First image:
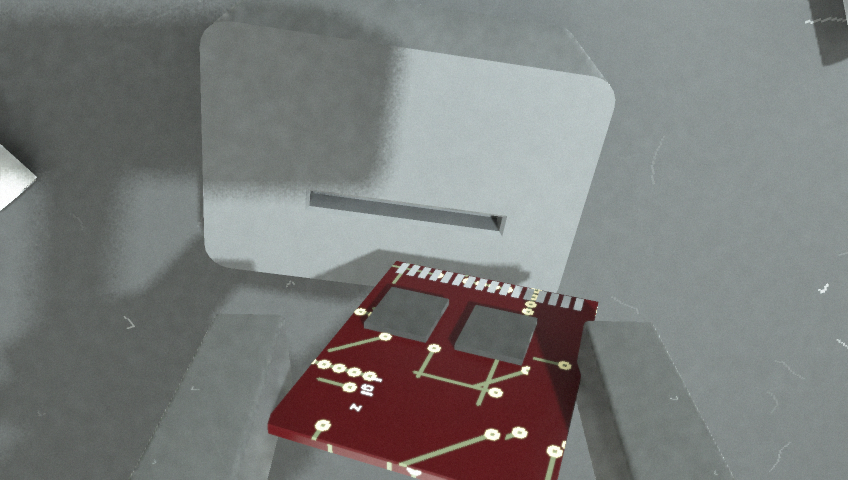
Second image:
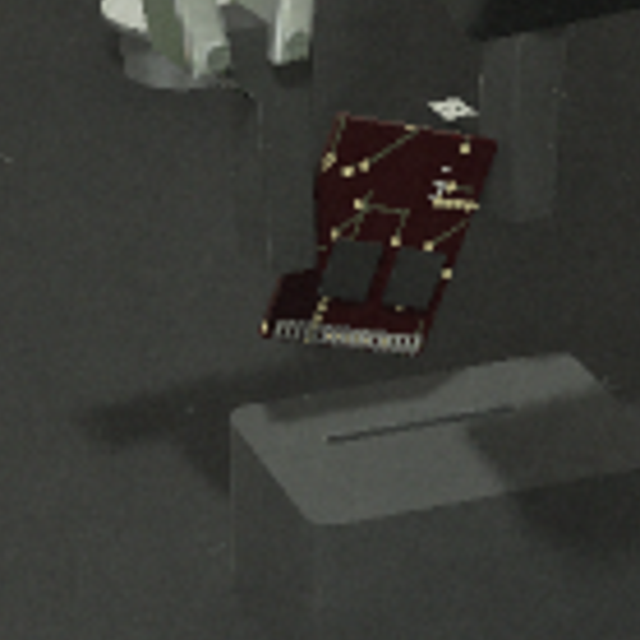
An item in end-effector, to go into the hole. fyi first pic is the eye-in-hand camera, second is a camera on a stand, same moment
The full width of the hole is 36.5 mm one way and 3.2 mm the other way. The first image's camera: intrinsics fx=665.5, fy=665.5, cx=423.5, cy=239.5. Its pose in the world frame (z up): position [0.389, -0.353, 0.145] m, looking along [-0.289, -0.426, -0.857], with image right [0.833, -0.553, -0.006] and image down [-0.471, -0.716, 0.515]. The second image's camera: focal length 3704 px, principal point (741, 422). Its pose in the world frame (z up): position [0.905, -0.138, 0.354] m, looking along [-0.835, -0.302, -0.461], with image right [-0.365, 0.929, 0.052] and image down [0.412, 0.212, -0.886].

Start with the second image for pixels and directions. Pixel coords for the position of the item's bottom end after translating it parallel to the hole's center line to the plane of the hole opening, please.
(339, 432)
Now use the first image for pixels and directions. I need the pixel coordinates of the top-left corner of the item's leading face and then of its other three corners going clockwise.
(396, 260), (598, 301), (597, 309), (396, 268)
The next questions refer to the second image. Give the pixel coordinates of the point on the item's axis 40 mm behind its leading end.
(412, 145)
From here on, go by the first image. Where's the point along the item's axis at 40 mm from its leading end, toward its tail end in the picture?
(407, 447)
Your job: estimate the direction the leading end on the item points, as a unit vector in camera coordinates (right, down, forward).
[0.34, -0.43, 0.84]
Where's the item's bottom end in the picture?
(492, 283)
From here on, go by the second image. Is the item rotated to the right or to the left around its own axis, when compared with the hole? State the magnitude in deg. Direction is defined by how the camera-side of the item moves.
Right, 8°
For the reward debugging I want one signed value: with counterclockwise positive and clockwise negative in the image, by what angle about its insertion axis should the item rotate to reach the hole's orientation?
-8°
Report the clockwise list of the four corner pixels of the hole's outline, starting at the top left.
(325, 434), (508, 402), (514, 409), (331, 442)
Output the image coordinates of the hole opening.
(421, 421)
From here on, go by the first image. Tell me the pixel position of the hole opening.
(406, 213)
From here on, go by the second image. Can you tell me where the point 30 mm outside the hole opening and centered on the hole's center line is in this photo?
(423, 274)
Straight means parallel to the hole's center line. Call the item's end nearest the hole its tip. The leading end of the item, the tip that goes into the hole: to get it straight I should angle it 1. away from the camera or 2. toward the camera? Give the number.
1
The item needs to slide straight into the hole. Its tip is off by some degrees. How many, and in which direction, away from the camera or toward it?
7 degrees, toward the camera.
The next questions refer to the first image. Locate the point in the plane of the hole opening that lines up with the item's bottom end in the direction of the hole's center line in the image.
(485, 231)
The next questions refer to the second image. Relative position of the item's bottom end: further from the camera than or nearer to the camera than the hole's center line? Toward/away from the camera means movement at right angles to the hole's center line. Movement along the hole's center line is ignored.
Nearer
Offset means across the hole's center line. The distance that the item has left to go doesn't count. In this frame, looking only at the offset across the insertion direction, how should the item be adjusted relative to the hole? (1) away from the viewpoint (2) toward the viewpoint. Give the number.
1
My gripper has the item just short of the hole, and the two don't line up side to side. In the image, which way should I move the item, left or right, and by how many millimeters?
Right, 14.9 mm
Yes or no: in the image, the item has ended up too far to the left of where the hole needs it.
Yes
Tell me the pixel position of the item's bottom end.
(340, 345)
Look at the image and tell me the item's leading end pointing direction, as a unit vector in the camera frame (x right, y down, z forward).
[-0.36, 0.88, 0.30]
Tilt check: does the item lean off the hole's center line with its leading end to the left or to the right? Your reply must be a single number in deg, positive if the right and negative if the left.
-19
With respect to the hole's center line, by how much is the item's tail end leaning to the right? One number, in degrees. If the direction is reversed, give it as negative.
19
